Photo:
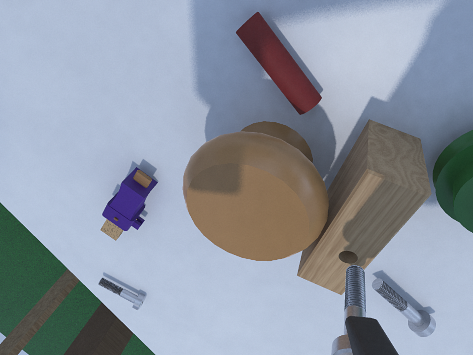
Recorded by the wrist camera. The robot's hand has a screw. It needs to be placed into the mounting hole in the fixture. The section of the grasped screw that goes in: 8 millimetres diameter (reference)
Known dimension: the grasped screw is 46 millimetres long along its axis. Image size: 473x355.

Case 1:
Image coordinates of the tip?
(355, 271)
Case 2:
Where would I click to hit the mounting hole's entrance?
(348, 257)
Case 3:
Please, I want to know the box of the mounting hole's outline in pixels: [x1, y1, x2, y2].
[338, 250, 357, 263]
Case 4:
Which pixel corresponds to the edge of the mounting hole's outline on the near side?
(348, 250)
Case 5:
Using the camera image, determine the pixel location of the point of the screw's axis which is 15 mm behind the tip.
(355, 296)
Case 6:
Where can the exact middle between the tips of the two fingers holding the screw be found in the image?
(353, 337)
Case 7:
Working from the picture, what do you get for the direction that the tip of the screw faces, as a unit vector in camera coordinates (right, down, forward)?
[0.31, -0.42, 0.85]
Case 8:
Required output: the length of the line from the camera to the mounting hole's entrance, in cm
16.1 cm
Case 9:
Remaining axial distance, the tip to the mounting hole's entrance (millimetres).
4.9 mm
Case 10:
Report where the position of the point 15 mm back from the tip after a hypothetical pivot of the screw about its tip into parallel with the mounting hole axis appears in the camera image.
(353, 300)
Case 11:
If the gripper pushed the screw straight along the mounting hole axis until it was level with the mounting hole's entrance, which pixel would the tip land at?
(355, 263)
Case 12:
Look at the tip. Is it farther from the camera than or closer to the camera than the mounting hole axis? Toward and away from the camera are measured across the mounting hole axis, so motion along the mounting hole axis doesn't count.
Farther
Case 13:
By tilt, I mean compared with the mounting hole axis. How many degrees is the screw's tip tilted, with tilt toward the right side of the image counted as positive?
-2.0°
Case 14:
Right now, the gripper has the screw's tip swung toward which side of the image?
Left
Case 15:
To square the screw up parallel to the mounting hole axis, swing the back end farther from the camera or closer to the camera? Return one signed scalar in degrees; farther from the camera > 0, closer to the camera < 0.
10.4
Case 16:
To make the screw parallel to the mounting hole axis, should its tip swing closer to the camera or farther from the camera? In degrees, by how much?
10.4° closer
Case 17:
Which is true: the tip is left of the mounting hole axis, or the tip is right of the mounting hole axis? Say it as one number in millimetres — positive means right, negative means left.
3.4
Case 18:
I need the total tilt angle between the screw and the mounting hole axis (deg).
10.6
